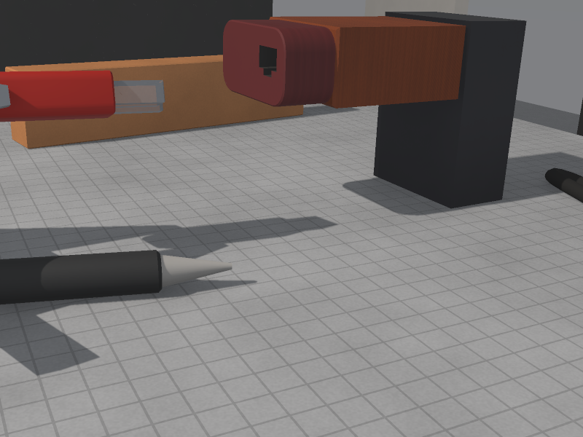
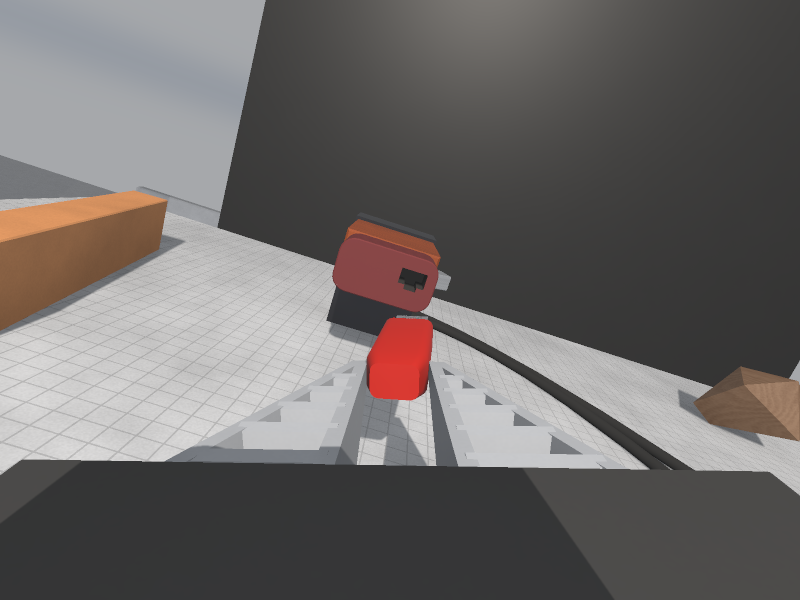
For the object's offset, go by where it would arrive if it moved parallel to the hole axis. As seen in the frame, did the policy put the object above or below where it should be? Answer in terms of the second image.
Below

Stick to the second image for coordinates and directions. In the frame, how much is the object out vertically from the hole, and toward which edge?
9.3 mm, toward the bottom edge

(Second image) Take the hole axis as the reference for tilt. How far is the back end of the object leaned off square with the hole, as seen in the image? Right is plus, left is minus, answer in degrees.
-6°

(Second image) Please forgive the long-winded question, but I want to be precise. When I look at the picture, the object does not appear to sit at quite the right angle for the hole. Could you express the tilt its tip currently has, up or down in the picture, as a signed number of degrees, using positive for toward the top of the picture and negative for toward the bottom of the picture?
-3°

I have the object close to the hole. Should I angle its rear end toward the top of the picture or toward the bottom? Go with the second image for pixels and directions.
Bottom

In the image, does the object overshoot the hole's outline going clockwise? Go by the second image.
No.

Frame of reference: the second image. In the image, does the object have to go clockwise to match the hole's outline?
Yes.

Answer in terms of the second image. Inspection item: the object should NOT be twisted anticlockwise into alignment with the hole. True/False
True

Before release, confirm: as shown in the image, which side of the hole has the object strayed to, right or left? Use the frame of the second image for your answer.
Left

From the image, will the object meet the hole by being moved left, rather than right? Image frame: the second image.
No
